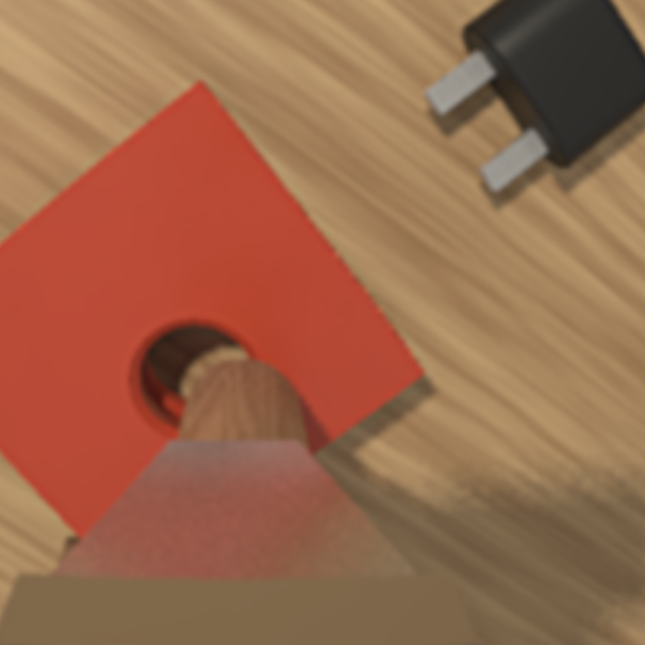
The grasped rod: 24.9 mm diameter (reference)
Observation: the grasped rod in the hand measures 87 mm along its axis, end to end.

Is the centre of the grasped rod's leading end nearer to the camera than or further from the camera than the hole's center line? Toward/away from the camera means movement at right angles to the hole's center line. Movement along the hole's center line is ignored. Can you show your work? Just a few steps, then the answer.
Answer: Tip at [242, 414], hole at [195, 382]
Gap along the axis ≈ 2.8 mm
Pushed straight in, it lands at [242, 409]
Its miss has a component of 24.9 px further from the camera
Scale that way ≈ 4.28 px/mm
Offset = 24.9 / 4.28 = 5.8 mm
Answer: Further

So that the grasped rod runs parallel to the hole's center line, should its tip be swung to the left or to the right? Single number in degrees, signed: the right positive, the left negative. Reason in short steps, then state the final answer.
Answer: Tip at [242, 414]
10 mm back along its center line: [242, 428]
If it were straight, that would be at [243, 432]
The difference has a component of 1.3 px to the left
At about 4.88 px/mm, that's 1.3 / 4.88 = 0.3 mm
Its tail end leans asin(0.3 / 10) = 2° that way, so its tip points to the right
Answer: -2

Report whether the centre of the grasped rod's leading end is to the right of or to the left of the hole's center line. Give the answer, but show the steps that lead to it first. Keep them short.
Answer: Tip at [242, 414], hole at [195, 382]
Gap along the axis ≈ 2.8 mm
Pushed straight in, it lands at [242, 409]
Its miss has a component of 48.8 px to the right
Scale that way ≈ 4.59 px/mm
Offset = 48.8 / 4.59 = 10.6 mm
Answer: Right

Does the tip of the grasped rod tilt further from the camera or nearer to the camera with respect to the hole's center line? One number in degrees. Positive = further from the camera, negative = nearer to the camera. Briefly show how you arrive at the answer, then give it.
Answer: If it were straight, the grasped rod would be seen about 22° from end-on
It's seen about 17° from end-on
Its tail end leans 22 - 17 = 5° nearer to the camera, so its tip points further from the camera
Answer: 5

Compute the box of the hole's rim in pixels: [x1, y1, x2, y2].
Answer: [137, 327, 252, 435]

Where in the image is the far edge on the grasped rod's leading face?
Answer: [240, 467]

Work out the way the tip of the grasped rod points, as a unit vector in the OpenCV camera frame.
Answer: [0.02, -0.13, 0.99]

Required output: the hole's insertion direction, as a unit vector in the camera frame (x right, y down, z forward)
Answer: [0.00, -0.21, 0.98]

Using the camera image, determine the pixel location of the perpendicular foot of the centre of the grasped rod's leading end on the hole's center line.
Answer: [194, 387]
